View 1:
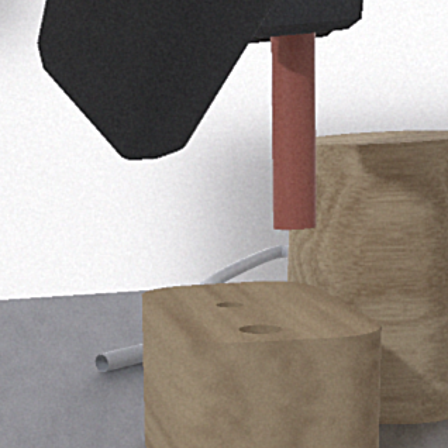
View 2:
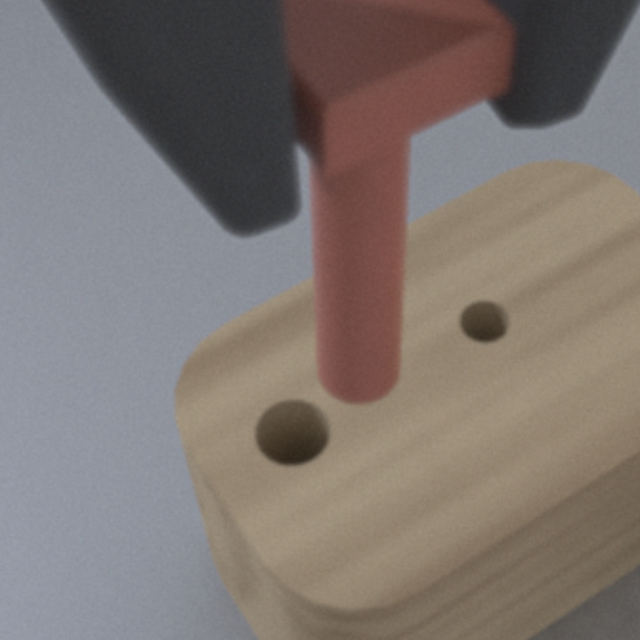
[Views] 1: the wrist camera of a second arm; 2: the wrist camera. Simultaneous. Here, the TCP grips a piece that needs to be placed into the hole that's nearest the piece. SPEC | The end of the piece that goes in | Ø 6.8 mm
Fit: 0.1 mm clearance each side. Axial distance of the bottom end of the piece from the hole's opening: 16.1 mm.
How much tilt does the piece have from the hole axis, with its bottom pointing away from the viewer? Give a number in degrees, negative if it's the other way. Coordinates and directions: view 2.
-1
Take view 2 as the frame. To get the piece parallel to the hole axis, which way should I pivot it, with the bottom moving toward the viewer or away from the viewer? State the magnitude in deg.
Away, 1°
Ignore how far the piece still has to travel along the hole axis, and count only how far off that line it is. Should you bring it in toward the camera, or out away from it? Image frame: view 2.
Out away from it
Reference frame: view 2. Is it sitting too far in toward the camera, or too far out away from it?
Too far in toward the camera
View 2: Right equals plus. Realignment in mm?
-6.2 mm
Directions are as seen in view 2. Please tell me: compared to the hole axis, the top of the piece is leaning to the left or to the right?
Right
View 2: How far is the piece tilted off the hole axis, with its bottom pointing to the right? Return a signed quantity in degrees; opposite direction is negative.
-2
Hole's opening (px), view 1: [260, 329]
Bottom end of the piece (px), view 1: [294, 227]
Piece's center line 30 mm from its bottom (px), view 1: [292, 42]
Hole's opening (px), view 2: [292, 432]
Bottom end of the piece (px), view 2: [358, 368]
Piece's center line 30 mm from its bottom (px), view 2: [359, 107]
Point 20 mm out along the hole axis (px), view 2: [275, 307]
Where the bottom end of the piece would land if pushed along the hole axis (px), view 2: [364, 464]
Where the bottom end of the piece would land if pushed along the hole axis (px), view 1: [293, 322]
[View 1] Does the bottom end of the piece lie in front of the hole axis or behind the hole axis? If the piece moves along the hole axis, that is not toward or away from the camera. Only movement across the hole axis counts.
Behind
